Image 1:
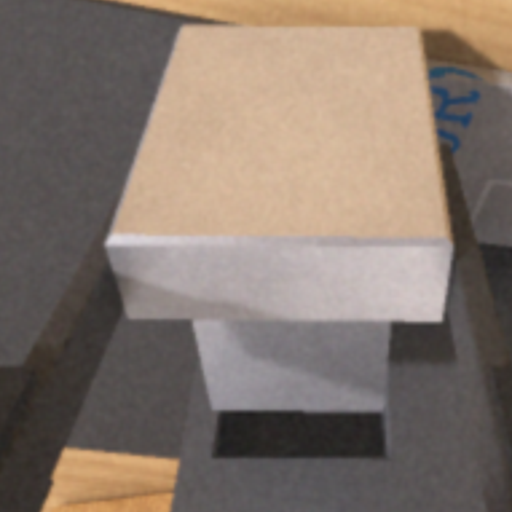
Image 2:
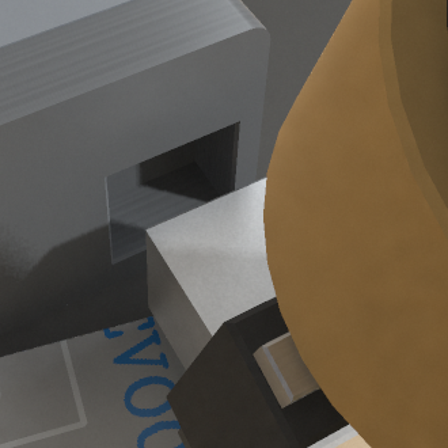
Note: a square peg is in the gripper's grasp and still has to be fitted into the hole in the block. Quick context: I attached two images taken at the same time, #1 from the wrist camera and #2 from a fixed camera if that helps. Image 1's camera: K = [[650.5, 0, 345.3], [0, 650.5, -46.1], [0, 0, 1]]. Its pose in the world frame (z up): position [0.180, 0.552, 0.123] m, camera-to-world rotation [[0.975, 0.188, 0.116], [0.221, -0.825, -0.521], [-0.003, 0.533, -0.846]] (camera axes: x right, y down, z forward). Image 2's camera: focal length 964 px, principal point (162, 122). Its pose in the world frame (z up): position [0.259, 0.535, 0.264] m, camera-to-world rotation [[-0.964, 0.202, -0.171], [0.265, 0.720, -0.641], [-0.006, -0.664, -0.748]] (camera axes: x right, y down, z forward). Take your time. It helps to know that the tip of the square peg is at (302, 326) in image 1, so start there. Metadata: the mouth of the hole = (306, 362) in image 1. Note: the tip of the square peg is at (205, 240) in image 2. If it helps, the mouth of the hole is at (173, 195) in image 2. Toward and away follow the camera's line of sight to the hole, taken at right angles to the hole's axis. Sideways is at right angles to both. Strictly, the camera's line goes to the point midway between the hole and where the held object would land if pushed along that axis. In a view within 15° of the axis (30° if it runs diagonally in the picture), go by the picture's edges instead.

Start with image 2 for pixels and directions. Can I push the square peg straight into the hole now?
Yes. It's lined up and straight, so push it straight in.
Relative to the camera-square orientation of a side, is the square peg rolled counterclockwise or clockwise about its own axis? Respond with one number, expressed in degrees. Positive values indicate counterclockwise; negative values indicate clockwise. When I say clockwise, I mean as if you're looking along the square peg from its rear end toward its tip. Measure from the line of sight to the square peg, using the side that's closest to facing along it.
-20
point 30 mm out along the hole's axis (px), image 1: (302, 300)
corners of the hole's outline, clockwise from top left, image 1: (240, 288), (380, 288), (387, 454), (216, 453)
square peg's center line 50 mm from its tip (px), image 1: (296, 199)
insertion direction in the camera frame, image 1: [0.00, 0.85, 0.53]
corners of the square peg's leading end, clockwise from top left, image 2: (147, 227), (264, 177), (256, 251), (150, 299)
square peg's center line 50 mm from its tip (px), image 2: (301, 382)
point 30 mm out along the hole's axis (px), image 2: (225, 270)
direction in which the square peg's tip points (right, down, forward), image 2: [-0.47, -0.66, 0.59]
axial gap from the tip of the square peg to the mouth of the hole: 18.7 mm
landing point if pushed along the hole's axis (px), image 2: (174, 194)
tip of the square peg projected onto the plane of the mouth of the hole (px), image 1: (305, 363)
